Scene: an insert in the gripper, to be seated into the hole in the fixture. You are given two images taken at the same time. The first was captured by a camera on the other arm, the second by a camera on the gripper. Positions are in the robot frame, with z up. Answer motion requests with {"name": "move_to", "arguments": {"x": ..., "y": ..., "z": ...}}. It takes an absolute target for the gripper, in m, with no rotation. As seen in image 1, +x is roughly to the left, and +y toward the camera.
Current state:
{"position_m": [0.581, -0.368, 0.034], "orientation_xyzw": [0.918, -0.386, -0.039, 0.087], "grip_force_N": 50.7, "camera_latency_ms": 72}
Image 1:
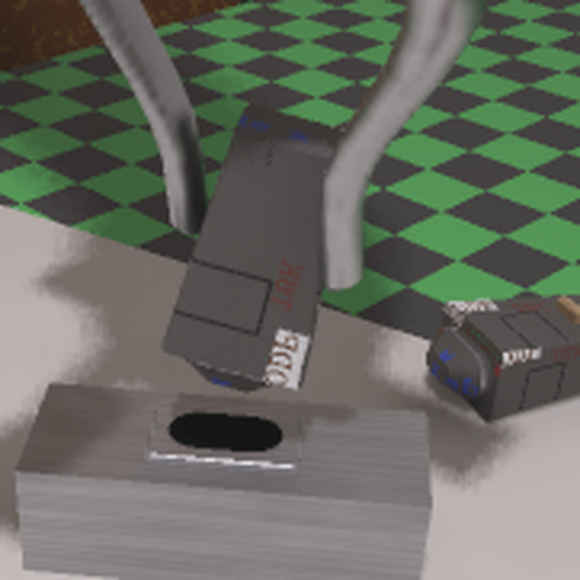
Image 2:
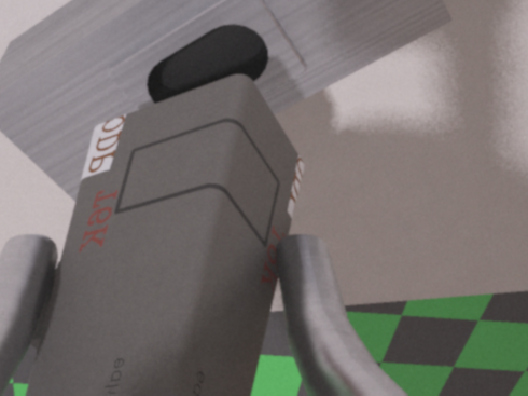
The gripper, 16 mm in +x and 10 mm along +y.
{"name": "move_to", "arguments": {"x": 0.597, "y": -0.358, "z": 0.034}}
